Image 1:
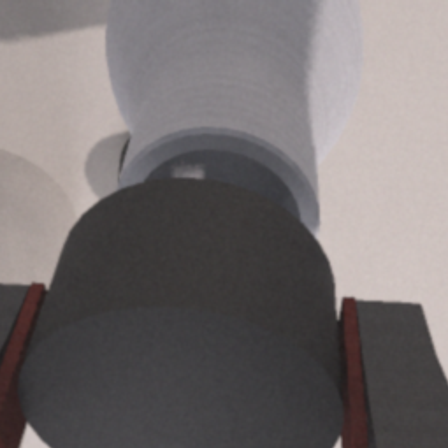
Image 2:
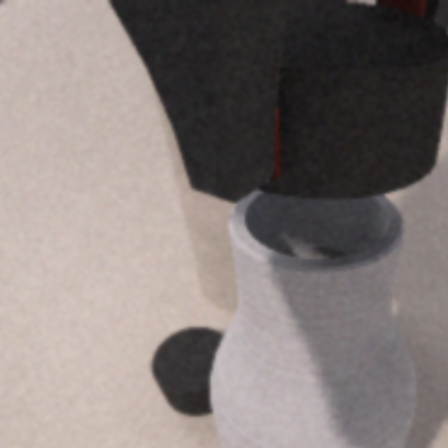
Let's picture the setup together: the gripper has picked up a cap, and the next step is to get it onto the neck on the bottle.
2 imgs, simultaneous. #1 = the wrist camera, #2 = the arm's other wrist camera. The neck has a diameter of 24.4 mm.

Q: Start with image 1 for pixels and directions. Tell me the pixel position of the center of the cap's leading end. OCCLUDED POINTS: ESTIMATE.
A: (199, 298)

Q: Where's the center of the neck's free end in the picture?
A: (217, 229)

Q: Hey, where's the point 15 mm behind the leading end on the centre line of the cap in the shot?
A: (185, 411)

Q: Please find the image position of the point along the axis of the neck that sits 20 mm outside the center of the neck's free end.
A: (203, 355)

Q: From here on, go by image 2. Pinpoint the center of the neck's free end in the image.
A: (316, 215)

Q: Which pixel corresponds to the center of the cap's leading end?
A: (322, 141)

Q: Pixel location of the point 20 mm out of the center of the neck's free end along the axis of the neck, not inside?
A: (317, 90)

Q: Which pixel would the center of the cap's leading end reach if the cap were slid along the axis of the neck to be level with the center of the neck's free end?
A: (321, 212)

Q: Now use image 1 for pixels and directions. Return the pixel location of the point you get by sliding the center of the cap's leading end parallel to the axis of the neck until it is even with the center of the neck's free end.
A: (208, 228)

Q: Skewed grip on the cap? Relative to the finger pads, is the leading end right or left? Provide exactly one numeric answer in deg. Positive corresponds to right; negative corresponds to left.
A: 0

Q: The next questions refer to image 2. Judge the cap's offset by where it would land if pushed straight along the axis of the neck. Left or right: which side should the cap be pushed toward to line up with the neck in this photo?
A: left

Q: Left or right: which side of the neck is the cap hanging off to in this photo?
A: right
